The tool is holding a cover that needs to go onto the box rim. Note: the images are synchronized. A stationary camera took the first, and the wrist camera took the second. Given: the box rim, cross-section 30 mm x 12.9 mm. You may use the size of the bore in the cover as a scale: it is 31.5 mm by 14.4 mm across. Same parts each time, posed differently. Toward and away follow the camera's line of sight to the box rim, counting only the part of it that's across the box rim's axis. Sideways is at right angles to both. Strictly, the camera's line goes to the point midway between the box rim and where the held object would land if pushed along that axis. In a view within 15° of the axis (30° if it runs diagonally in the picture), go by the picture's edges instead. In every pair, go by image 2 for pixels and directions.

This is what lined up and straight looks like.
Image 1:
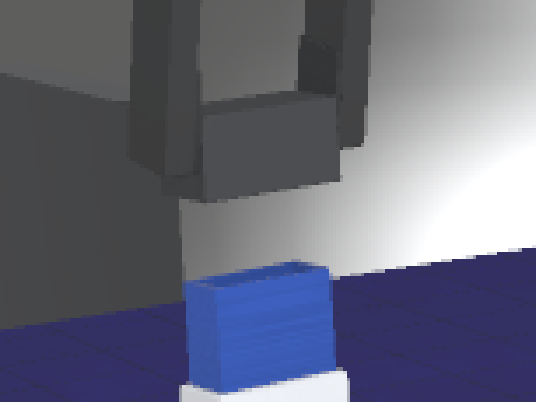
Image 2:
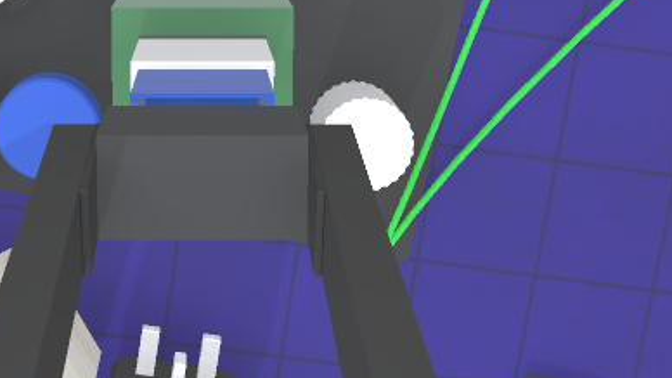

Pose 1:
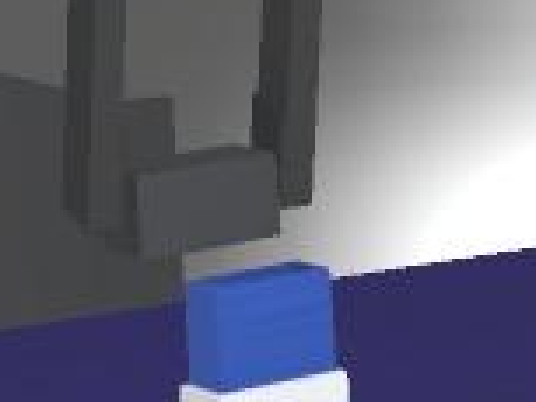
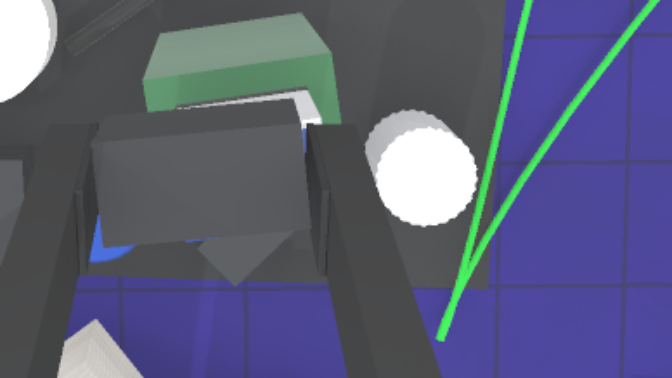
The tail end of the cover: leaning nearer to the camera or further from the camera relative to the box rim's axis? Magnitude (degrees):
0°
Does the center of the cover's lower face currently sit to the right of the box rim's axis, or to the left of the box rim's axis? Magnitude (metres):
left, 0.0094 m
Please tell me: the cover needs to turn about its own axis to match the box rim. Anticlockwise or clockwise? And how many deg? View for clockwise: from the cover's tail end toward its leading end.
anticlockwise, 3°
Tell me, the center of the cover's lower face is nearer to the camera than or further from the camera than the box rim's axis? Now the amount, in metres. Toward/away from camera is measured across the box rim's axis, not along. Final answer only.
nearer, 0.0118 m
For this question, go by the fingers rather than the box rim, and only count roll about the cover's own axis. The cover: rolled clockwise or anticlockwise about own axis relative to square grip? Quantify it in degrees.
anticlockwise, 6°
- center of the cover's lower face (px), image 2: (204, 154)
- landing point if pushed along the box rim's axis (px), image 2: (204, 144)

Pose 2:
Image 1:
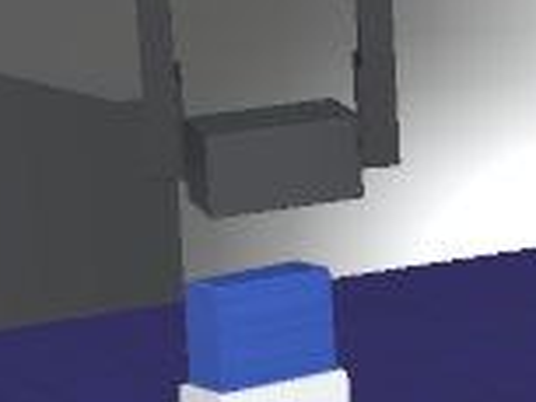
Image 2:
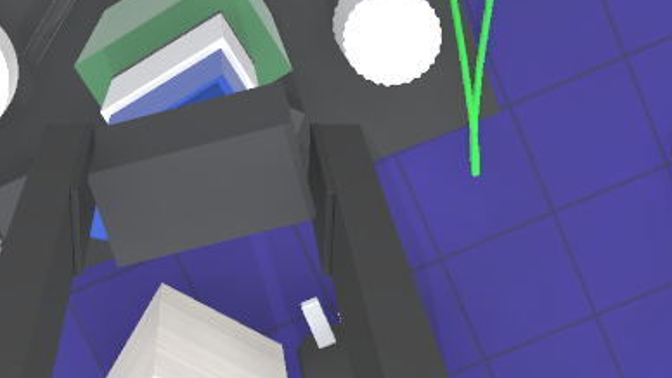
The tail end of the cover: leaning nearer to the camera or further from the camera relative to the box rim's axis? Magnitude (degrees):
further, 6°
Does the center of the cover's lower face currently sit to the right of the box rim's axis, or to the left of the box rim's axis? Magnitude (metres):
right, 0.0050 m
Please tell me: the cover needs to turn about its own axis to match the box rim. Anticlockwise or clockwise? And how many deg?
anticlockwise, 17°
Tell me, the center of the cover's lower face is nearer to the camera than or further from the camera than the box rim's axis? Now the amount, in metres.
nearer, 0.0038 m
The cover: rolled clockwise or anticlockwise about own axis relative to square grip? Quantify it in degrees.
anticlockwise, 16°
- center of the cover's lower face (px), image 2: (202, 147)
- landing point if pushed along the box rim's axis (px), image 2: (202, 120)

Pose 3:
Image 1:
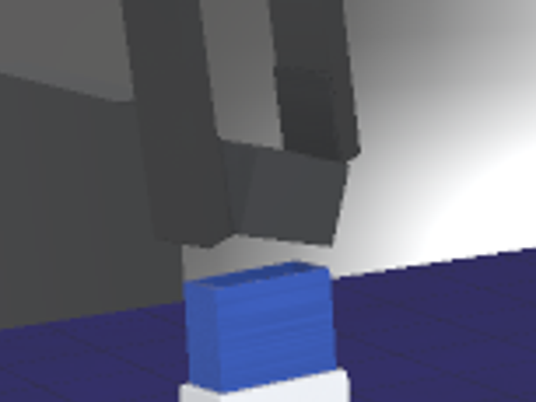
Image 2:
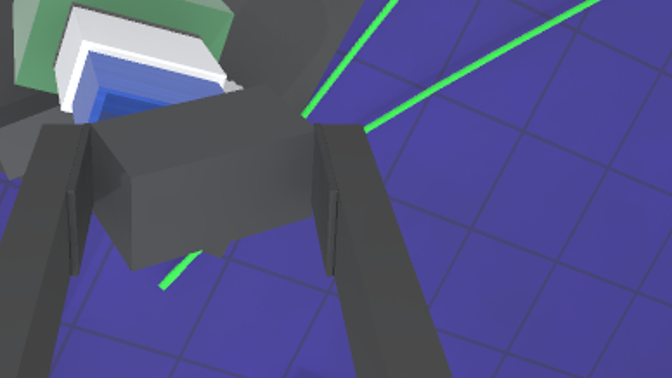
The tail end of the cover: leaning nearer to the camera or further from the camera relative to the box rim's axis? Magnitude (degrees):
further, 13°
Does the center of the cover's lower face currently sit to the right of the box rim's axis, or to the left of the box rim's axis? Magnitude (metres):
right, 0.0021 m
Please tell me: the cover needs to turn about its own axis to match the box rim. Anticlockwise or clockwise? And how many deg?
clockwise, 20°
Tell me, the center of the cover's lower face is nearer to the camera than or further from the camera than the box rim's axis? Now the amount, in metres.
nearer, 0.0007 m
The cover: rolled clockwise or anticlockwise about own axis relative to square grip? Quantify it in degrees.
clockwise, 2°
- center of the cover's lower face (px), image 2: (179, 144)
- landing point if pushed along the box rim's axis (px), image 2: (171, 127)
